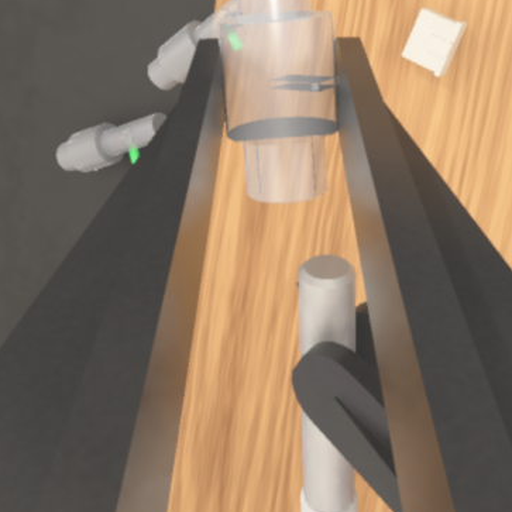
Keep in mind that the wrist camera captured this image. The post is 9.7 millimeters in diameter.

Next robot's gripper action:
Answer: Tilt the gripped part's rear end 2.8° right and 8.3° towards the camera, pivoting on its leading end. Shift the gripped part 6.5 mm right and 11.0 mm towards the camera. Then slide it straight on.
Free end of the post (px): [326, 266]
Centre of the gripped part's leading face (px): [287, 190]
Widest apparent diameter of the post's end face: 46 px
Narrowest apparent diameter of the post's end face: 25 px
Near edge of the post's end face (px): [327, 279]
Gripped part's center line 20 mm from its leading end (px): [279, 80]
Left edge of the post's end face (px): [304, 266]
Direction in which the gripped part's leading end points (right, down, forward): [0.08, 0.98, 0.17]
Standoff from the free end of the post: 8.8 mm
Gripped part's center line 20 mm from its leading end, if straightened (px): [284, 84]
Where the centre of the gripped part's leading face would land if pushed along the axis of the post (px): [288, 233]
